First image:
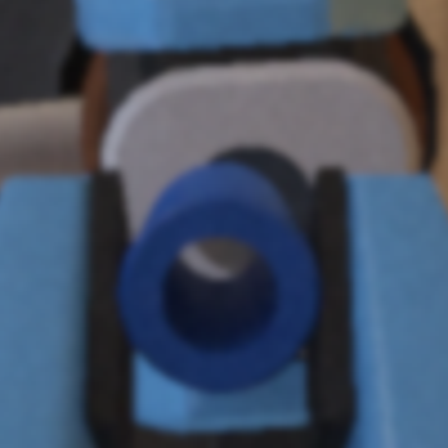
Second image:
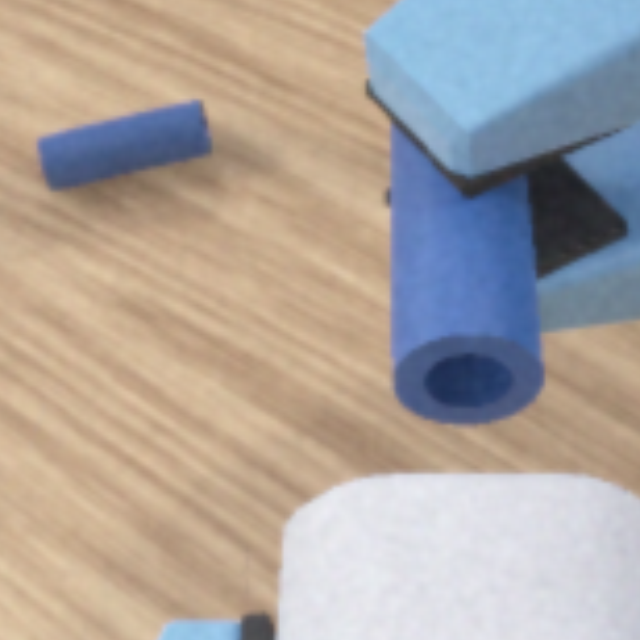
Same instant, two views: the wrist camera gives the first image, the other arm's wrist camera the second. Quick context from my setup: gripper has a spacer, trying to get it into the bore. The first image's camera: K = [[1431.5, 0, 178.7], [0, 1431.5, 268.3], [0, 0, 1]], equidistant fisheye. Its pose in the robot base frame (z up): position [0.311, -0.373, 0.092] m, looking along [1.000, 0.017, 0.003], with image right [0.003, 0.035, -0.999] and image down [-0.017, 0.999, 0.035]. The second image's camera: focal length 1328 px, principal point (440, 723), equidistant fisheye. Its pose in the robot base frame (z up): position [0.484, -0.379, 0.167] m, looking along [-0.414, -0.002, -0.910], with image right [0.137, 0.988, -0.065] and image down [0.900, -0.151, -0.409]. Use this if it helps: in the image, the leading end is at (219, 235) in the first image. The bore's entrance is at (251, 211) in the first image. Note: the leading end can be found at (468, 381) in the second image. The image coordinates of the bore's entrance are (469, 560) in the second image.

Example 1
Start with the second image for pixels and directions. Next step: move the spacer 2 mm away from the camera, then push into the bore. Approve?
Yes. It's already straight, so go ahead.
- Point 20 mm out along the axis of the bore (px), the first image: (251, 245)
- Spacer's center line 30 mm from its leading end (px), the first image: (219, 292)
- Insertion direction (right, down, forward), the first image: [0.05, -0.17, 0.99]
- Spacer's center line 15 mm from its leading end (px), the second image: (461, 235)
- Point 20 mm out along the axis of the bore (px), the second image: (468, 335)
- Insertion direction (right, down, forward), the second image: [-0.01, 0.93, -0.36]
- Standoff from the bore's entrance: 14 mm
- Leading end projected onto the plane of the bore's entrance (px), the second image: (468, 542)
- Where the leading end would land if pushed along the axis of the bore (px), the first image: (222, 213)
